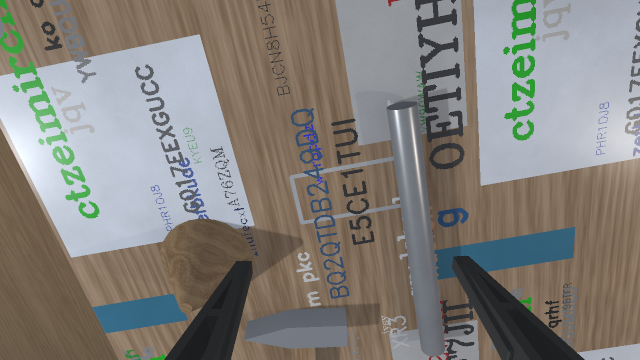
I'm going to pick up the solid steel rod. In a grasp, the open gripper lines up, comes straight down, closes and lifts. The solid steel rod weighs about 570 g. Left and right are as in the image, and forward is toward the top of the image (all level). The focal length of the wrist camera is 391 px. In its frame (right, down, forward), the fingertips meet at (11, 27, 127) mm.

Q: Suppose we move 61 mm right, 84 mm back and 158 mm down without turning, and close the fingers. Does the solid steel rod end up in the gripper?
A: Yes.

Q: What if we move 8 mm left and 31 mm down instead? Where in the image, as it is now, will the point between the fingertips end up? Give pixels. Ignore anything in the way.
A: (324, 219)

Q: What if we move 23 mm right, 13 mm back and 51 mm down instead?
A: (392, 223)
